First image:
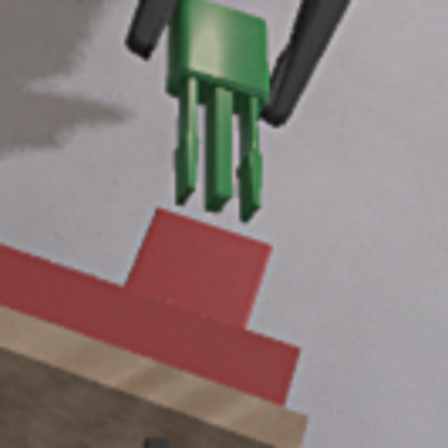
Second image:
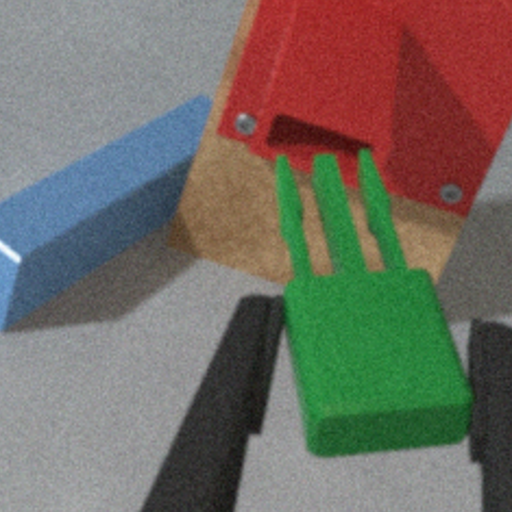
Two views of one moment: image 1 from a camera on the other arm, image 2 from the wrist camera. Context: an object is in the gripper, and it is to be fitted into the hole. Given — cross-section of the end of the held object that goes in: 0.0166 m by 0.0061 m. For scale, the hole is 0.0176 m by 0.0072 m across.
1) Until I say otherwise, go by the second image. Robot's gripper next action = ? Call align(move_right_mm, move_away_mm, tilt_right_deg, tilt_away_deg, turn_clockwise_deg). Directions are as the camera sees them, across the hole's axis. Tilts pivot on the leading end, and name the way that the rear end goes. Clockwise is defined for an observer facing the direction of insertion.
align(-1.1, 1.3, -16, -2, 15)
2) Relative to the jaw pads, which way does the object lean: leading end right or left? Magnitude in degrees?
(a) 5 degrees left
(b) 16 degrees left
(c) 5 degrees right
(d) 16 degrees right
b
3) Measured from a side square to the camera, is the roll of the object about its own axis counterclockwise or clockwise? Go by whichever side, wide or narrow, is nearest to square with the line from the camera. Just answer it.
Clockwise
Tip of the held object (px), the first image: [218, 205]
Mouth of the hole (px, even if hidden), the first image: [209, 244]
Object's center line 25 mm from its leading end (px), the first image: [217, 107]
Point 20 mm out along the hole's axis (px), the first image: [238, 167]
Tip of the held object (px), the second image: [322, 167]
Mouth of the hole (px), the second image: [319, 145]
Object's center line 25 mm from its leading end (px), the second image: [352, 279]
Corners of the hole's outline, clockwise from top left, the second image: [276, 111], [377, 145], [363, 179], [263, 145]
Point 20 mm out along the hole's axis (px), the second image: [305, 217]
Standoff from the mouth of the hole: 8.2 mm
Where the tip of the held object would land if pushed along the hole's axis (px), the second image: [327, 140]
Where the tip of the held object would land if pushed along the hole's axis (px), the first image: [206, 238]
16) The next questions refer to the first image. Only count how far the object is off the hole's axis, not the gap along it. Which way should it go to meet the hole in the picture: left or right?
Right
